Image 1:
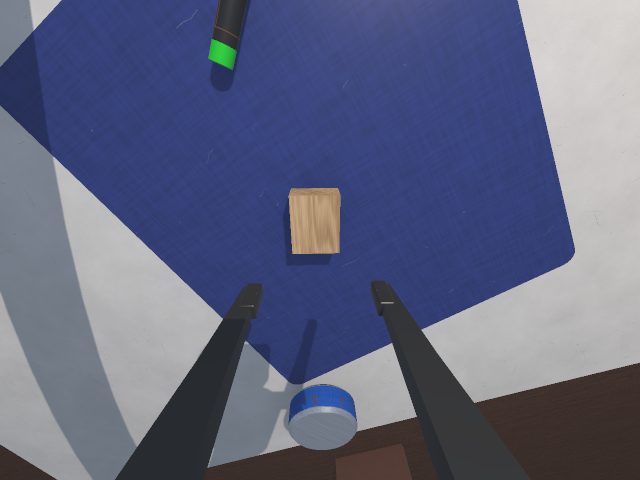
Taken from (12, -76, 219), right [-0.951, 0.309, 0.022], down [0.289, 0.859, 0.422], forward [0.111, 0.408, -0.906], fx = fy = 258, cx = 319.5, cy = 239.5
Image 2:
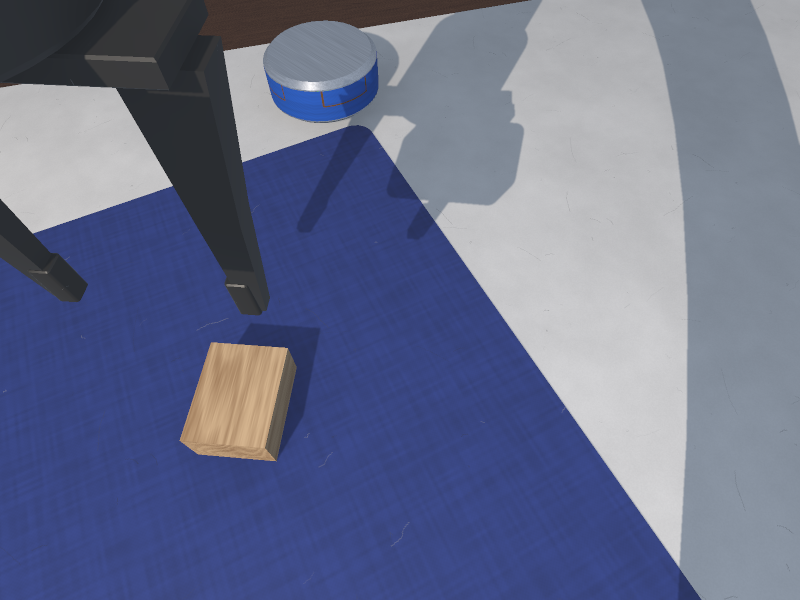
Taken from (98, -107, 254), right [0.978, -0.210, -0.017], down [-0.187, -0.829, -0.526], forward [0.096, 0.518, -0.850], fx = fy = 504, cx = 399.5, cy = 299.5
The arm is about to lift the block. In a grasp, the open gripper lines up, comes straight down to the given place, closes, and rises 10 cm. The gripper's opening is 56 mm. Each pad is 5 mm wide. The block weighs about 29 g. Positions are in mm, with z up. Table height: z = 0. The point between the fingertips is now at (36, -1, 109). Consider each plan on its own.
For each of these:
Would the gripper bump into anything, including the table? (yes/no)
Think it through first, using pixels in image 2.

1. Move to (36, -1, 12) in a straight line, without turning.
Path of the gripper's tip: (163, 298) to (242, 399)
Height above the table: 109 mm to 12 mm
Nothing is in the way.
Answer: no

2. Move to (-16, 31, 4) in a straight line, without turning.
Path of the gripper's tip: (163, 298) to (148, 369)
Height above the table: 109 mm to 4 mm
After 98 mm, a finger hits the block at (203, 370).
Answer: yes

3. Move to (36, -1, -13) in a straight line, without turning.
Path of the gripper's tip: (163, 298) to (255, 416)
Height above the table: 109 mm to -13 mm
After 110 mm, a finger hits the table at (301, 418).
Answer: yes
